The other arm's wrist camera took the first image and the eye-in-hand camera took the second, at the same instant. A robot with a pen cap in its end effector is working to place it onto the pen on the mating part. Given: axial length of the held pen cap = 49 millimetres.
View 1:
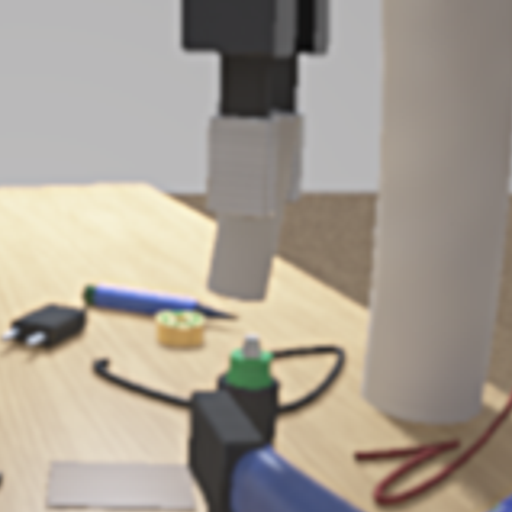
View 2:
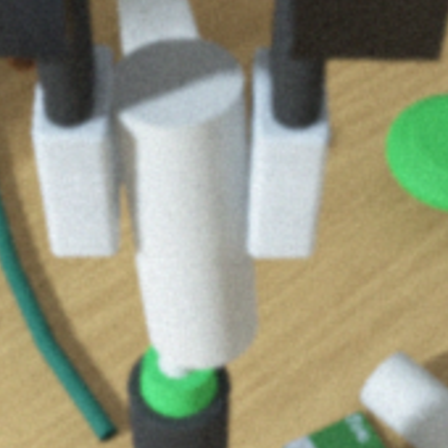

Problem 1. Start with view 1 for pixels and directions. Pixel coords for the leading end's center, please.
[235, 293]
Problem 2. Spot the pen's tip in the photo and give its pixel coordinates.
[252, 336]
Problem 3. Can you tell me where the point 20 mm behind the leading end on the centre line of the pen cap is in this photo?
[248, 221]
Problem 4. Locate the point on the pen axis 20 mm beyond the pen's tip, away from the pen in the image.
[257, 265]
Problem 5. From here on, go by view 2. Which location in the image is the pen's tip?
[178, 345]
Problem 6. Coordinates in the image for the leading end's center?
[203, 326]
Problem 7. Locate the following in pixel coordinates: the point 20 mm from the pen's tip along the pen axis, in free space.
[176, 276]
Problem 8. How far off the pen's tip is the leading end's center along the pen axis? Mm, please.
12.5 mm
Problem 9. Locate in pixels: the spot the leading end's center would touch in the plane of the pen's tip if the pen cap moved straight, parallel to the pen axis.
[203, 367]
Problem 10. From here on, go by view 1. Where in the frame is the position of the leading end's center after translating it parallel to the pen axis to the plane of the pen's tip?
[232, 338]
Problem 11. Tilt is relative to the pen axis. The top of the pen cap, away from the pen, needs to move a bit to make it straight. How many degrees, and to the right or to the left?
7° to the left
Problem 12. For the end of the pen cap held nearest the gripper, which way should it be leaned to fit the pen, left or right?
left
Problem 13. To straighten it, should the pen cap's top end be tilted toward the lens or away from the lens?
Toward the lens, 3 degrees.
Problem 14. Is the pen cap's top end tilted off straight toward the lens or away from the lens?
Away from the lens, 3 degrees.
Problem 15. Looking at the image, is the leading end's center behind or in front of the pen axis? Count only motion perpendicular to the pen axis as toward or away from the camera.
in front
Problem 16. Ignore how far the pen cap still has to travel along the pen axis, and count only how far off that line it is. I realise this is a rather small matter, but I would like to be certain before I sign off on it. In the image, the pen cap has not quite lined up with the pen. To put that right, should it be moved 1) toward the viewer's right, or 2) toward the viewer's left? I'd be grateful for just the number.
1
